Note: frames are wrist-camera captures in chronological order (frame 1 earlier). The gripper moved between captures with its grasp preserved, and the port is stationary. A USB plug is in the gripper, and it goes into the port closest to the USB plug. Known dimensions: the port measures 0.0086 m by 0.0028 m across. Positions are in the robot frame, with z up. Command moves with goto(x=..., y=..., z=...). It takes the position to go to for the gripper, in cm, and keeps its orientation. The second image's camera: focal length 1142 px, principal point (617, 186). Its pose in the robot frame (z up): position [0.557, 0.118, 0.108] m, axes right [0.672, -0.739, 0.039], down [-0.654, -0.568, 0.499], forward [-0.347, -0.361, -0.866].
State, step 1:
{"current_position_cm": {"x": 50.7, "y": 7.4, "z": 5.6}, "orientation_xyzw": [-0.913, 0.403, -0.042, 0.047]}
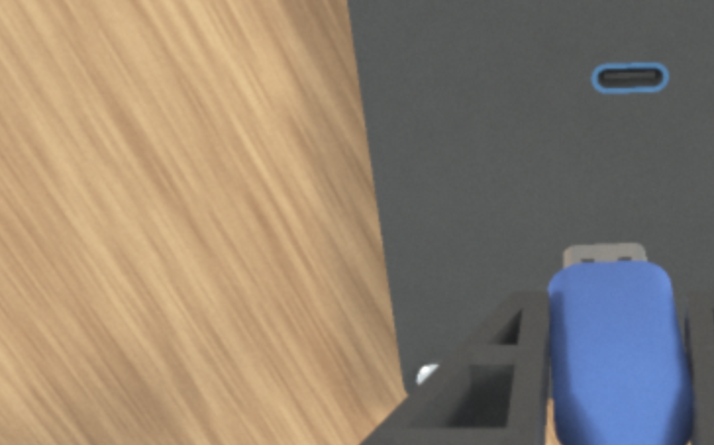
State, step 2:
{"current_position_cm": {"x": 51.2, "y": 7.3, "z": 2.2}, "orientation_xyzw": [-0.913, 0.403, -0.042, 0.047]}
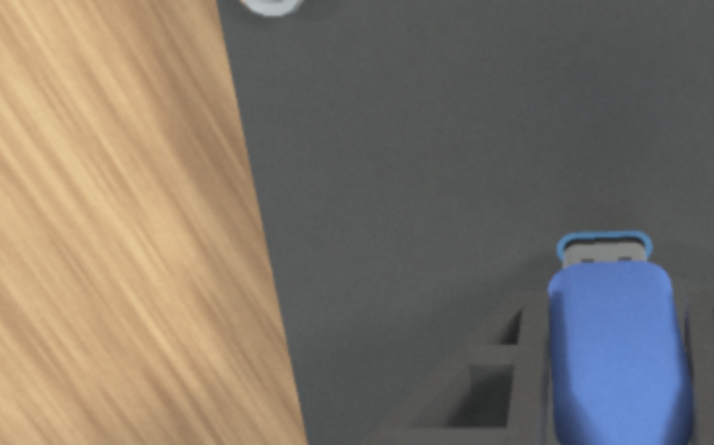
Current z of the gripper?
2.2
